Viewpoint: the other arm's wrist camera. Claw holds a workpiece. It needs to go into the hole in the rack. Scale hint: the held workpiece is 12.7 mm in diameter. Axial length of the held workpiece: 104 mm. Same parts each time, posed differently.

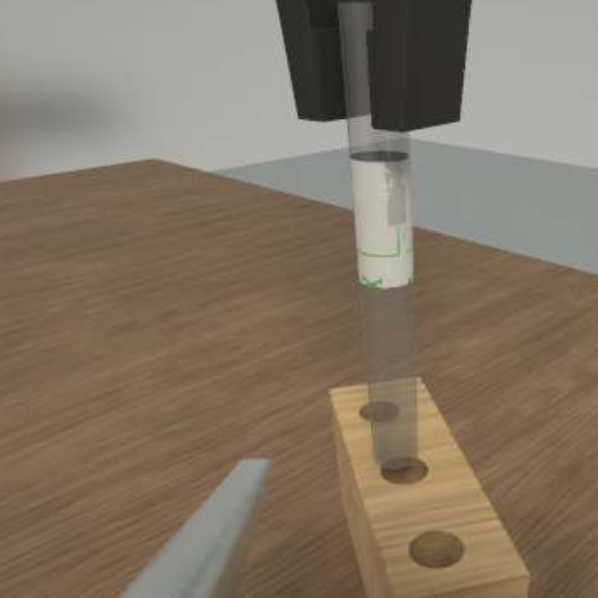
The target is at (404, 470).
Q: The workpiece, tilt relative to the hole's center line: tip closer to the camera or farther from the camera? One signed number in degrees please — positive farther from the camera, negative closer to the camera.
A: 0

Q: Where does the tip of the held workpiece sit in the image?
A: (396, 459)

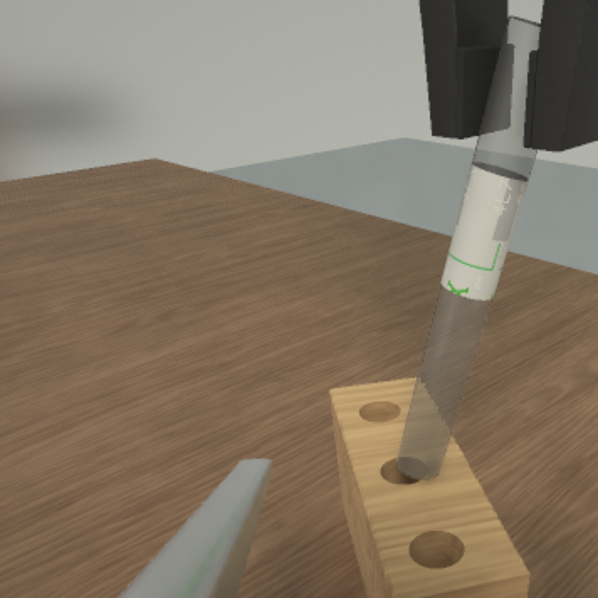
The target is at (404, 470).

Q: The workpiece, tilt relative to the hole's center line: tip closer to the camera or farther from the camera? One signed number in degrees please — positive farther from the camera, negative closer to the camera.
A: -1

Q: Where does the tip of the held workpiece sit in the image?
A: (417, 468)

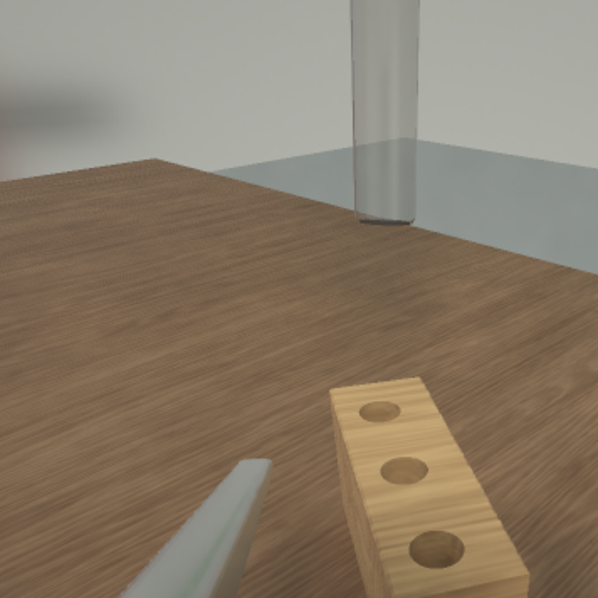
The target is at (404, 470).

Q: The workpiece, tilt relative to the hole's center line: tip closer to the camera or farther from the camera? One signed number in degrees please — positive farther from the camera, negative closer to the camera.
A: -9

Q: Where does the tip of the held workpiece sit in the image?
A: (385, 222)

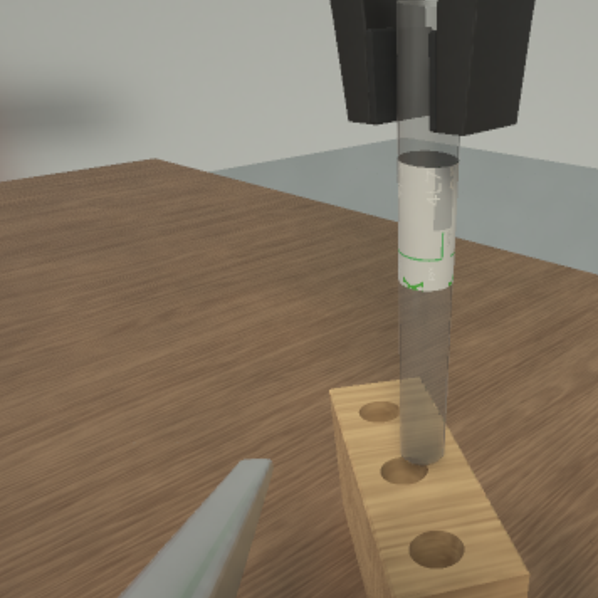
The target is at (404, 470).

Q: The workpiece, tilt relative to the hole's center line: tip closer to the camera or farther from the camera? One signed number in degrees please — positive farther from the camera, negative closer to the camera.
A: 4

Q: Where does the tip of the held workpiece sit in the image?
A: (422, 453)

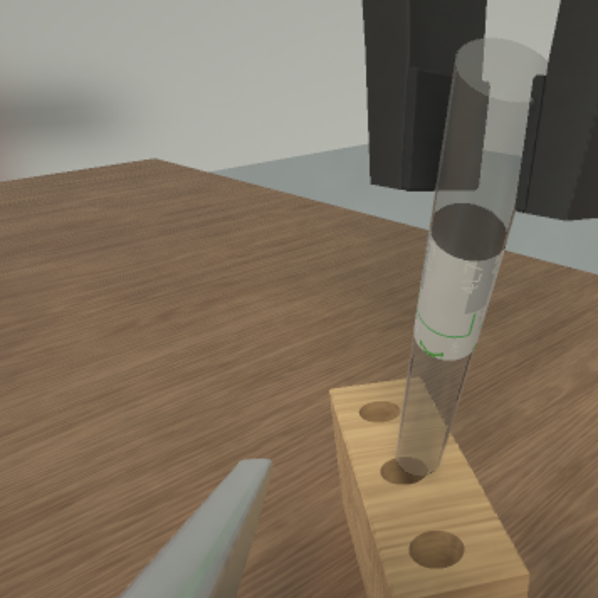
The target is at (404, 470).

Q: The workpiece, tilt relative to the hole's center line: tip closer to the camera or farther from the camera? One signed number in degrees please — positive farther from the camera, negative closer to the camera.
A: 28

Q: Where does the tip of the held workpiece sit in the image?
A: (418, 456)

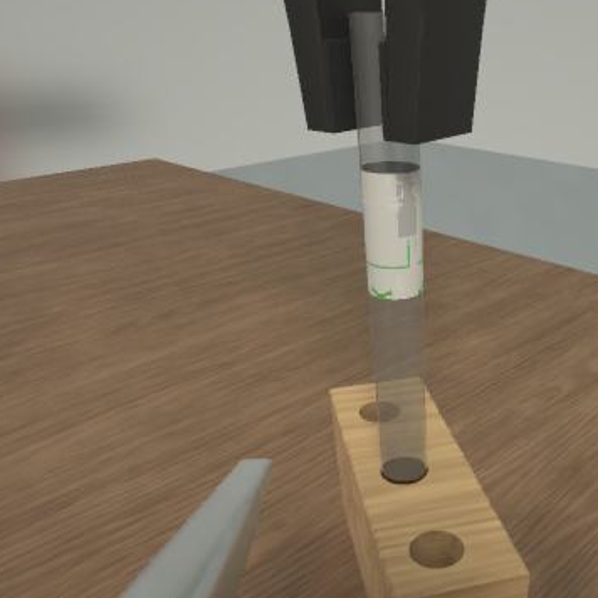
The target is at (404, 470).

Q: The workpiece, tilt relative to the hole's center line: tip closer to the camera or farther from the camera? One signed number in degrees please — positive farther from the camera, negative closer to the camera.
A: 0

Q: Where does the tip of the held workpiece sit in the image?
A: (404, 469)

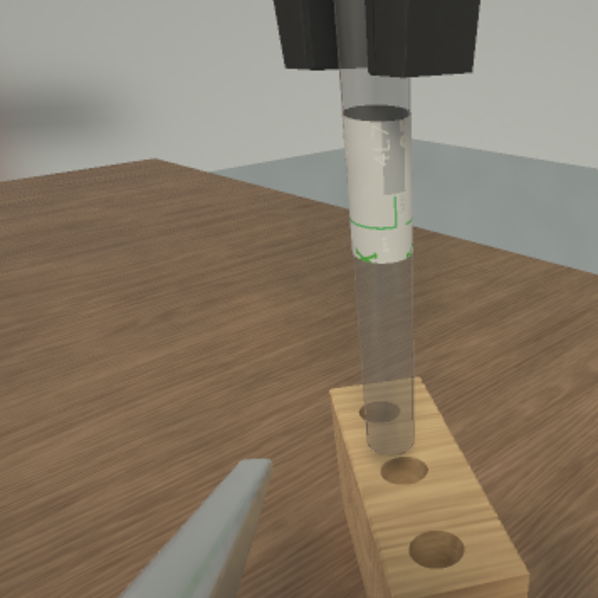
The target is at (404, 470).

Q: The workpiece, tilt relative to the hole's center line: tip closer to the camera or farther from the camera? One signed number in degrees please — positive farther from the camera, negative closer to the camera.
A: 5

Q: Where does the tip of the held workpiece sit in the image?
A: (391, 442)

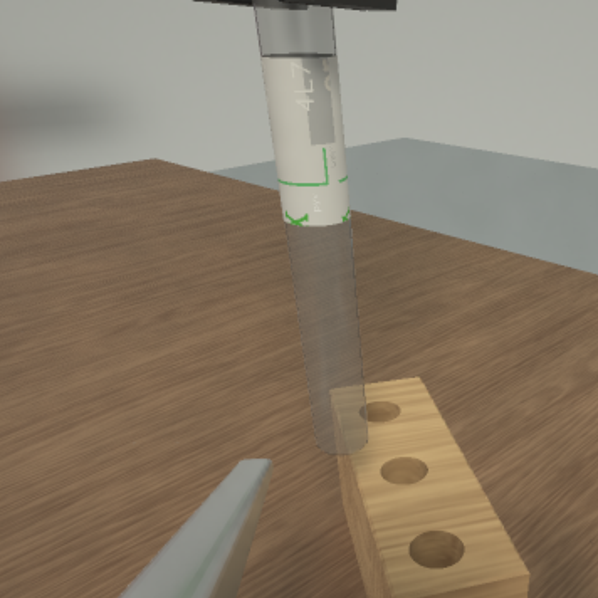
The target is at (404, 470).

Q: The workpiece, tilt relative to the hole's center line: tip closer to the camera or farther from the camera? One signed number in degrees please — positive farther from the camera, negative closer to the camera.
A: 0

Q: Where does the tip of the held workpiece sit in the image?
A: (342, 442)
